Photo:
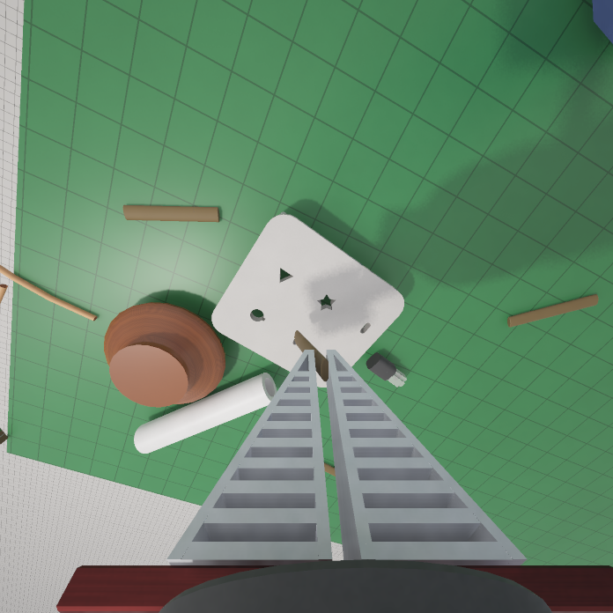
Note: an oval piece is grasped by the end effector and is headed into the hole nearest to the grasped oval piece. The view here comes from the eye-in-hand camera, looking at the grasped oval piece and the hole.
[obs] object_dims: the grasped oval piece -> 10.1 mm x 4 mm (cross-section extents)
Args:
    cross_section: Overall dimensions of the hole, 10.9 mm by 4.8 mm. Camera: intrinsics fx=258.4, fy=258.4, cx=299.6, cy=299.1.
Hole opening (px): [297, 339]
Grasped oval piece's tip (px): [297, 337]
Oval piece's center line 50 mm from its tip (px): [315, 359]
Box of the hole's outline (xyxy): [292, 334, 302, 344]
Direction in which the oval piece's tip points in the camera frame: [-0.19, -0.07, 0.98]
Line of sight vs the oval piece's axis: 16.0°
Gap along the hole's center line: 17 mm
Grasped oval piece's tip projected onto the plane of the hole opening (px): [297, 325]
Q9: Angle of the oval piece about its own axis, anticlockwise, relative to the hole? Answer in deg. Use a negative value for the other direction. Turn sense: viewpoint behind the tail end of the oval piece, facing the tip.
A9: +34.4
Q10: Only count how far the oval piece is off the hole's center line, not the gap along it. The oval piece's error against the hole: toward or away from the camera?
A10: Toward
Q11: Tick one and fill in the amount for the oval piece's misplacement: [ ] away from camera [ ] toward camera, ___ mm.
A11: Toward camera, 12 mm
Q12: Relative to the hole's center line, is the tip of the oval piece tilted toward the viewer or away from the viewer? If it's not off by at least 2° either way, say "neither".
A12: Away
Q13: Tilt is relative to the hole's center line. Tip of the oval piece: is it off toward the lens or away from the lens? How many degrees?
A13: Away from the lens, 18.9°
